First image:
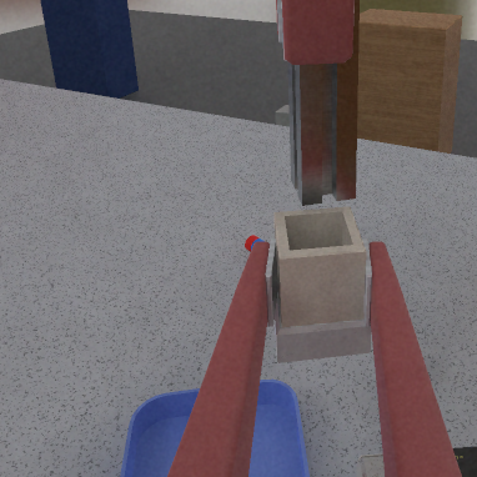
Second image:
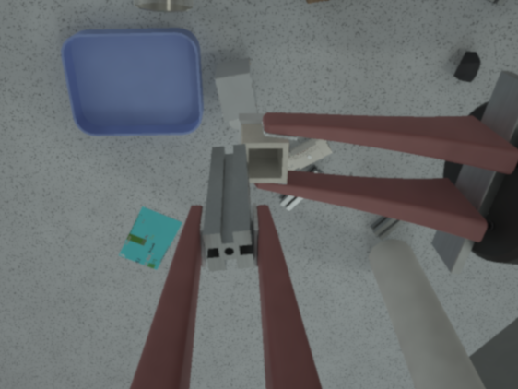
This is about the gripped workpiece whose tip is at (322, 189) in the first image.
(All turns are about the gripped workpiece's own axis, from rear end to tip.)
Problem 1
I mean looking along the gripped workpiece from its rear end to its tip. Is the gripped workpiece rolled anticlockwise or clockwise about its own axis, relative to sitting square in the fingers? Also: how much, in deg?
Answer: 7 degrees anticlockwise

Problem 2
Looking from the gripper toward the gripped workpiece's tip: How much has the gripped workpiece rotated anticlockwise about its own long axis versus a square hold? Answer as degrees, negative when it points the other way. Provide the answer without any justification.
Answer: 7

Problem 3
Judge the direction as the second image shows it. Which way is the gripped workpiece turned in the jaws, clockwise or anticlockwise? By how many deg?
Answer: 7 degrees anticlockwise
